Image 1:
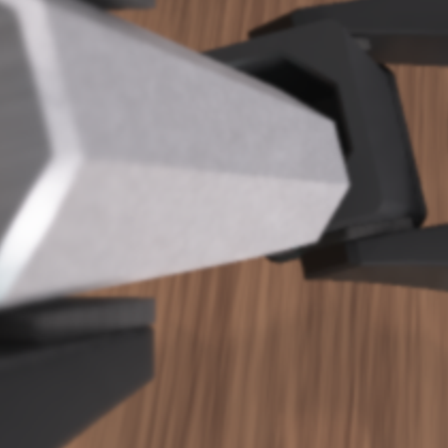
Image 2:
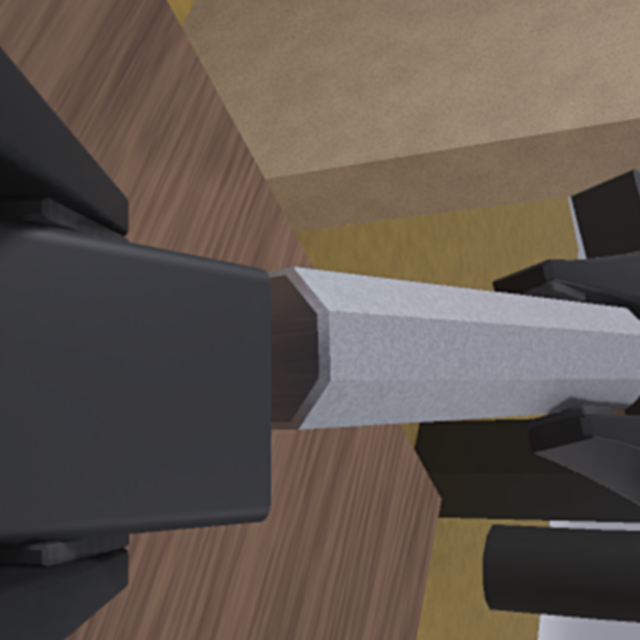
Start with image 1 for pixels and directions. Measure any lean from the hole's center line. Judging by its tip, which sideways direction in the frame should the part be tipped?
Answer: Right

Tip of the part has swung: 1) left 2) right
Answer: 1

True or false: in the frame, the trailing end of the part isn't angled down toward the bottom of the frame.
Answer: False

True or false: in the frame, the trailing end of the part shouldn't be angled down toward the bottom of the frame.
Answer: True

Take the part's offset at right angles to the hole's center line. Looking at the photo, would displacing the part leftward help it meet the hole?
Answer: Yes

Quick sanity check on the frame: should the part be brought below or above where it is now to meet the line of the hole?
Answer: Above

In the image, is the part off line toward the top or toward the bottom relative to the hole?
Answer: Toward the bottom
